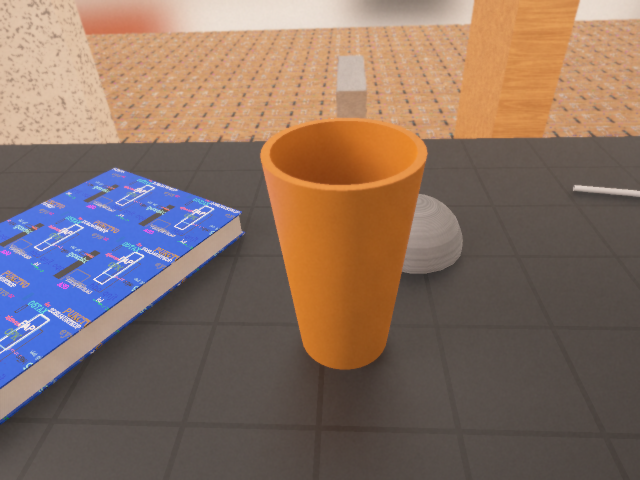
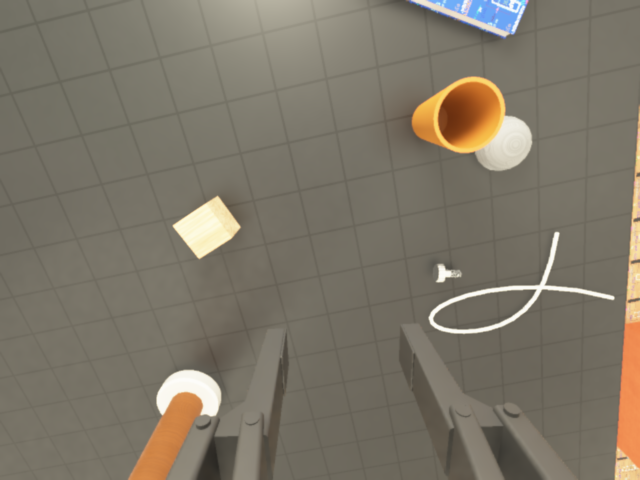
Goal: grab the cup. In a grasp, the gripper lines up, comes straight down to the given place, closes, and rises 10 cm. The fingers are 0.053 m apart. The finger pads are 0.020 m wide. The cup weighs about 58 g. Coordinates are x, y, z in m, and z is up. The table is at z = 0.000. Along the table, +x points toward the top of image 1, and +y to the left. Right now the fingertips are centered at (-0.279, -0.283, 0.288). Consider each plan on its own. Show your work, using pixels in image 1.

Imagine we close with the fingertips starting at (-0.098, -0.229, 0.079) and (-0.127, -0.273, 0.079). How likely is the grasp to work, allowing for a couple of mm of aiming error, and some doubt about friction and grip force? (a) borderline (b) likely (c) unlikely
Open fingertips: (385, 169) and (499, 197)
Their height above the table: 0.079 m
Way in: a finger hits the cup at (381, 122).
Answer: c

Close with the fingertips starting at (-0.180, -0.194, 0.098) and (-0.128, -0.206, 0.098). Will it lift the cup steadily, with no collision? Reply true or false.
Open fingertips: (306, 244) and (339, 165)
Their height above the table: 0.098 m
Way in: clear.
The fingers overlap it by 0.008 m from their tips.
Width at the pads: 0.006 m
Once gripped, the pads press on it about 10° from head-on.
Weight: about 58 g
Center of mass: (343, 257), 0.029 m horizontally from the middle of where it's gripped
The pads can hold that.
Answer: true

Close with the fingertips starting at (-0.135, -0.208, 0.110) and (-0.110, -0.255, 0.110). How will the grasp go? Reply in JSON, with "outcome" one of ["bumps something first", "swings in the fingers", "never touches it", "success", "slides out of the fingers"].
Open fingertips: (345, 143) and (455, 113)
Their height above the table: 0.110 m
Way in: clear.
Between the pads: nothing. They close 0.005 m short of it.
Answer: {"outcome": "never touches it"}
